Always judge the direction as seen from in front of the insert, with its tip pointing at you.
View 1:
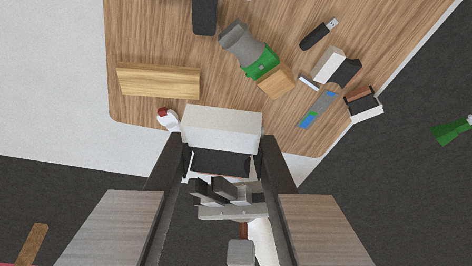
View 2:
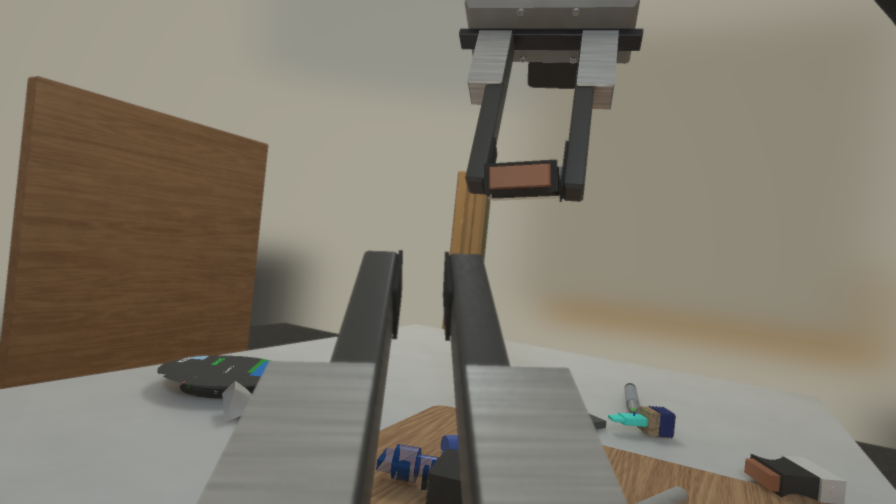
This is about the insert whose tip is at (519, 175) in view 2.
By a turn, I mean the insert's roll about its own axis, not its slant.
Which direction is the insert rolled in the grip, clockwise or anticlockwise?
anticlockwise
